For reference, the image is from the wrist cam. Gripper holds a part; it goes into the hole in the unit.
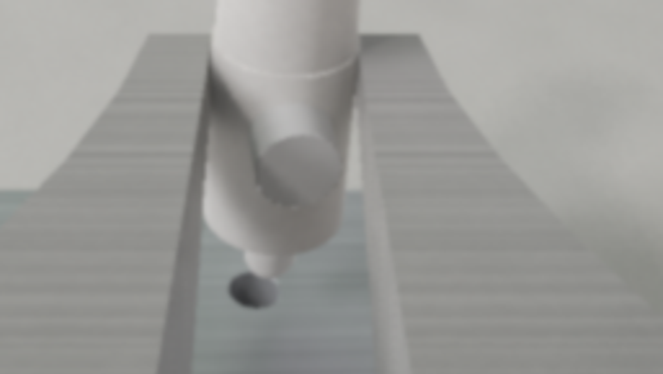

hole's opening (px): [254, 289]
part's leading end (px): [269, 263]
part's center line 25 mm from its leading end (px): [287, 28]
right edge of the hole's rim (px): [280, 293]
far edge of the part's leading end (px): [270, 250]
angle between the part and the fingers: 89.8°
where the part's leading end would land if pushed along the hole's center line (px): [264, 304]
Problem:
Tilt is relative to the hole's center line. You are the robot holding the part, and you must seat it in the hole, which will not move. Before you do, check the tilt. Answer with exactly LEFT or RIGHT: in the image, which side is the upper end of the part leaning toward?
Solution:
LEFT
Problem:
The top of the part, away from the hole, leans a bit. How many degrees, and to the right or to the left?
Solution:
2.3° to the left
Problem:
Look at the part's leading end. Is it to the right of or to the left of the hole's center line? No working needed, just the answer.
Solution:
right
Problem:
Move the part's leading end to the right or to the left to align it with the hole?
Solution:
left
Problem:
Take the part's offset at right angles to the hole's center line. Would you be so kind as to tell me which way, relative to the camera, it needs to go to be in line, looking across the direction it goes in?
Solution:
Away from the camera
